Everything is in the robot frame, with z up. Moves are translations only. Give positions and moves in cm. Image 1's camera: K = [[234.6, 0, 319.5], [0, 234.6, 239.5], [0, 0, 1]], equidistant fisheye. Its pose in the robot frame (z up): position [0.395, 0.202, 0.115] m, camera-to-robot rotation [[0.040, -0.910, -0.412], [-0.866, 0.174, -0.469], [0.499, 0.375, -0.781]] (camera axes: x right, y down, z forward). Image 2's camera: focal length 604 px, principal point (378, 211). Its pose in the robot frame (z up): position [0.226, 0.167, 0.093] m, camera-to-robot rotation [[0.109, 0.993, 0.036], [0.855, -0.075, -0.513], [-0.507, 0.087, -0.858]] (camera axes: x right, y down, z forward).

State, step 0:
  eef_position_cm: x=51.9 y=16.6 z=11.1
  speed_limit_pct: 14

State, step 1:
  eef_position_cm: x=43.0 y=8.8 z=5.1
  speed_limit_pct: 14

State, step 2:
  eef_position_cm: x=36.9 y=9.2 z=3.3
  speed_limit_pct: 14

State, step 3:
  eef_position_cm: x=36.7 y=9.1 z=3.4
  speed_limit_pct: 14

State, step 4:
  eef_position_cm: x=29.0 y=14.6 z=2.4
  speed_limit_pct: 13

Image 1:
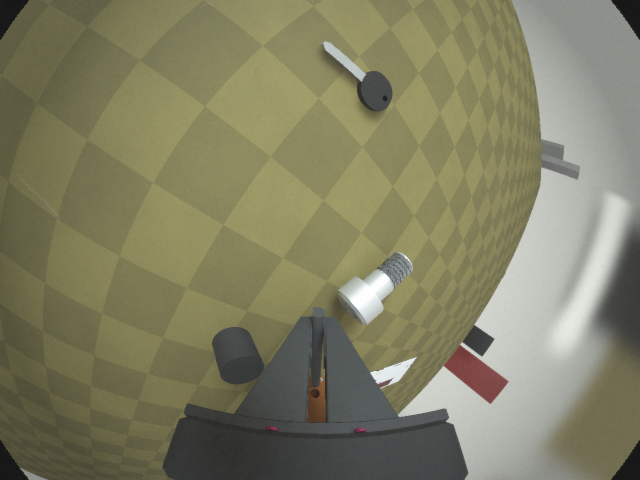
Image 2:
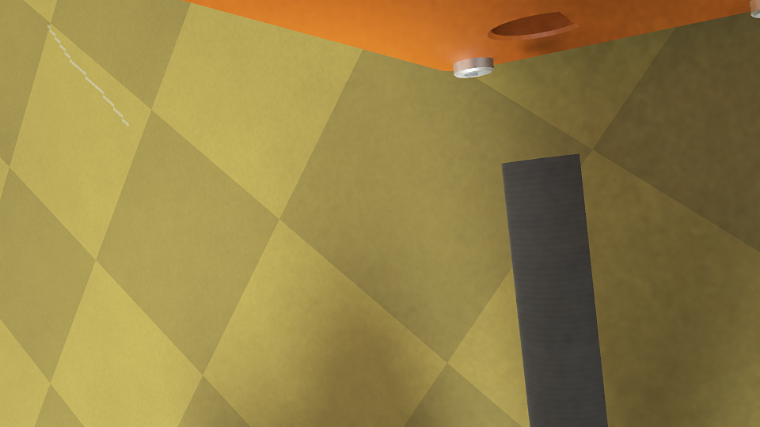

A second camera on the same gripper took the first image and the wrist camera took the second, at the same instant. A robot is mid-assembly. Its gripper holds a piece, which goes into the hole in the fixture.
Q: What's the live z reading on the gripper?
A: 2.4 cm
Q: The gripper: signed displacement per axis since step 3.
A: x=-7.7 y=5.5 z=-1.0
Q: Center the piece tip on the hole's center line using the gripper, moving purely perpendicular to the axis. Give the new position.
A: x=29.0 y=14.7 z=2.6
